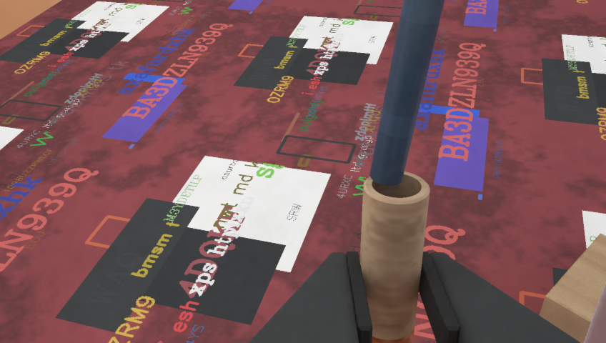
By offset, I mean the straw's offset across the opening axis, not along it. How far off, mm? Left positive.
2.0 mm

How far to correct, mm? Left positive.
-2.0 mm

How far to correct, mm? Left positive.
-2.0 mm

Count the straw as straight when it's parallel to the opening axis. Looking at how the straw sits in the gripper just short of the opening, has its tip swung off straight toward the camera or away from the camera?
Its tip has swung 5° away from the camera.

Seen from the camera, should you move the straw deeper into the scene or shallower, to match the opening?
Shallower

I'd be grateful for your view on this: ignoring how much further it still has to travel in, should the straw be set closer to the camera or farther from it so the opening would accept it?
closer

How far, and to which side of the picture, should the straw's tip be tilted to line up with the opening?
7° to the right

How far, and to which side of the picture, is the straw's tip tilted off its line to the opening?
7° to the left
